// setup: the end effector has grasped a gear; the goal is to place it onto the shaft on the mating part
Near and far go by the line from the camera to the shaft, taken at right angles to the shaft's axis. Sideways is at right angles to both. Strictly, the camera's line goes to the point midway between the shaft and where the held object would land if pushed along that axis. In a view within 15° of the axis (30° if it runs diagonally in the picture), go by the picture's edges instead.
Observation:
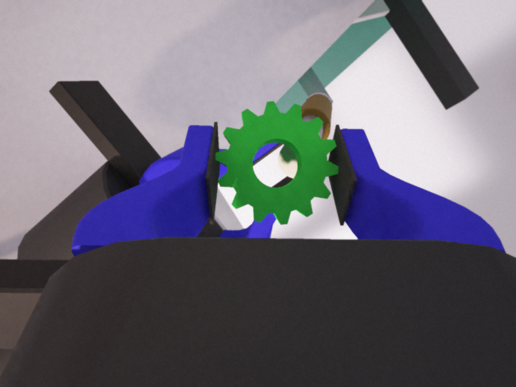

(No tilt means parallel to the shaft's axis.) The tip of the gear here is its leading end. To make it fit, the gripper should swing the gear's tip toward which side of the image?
Right
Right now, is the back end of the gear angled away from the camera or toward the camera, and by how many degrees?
Toward the camera, 24 degrees
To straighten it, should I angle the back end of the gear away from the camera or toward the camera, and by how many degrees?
Away from the camera, 24 degrees
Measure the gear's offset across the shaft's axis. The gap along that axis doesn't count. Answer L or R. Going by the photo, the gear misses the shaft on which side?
L
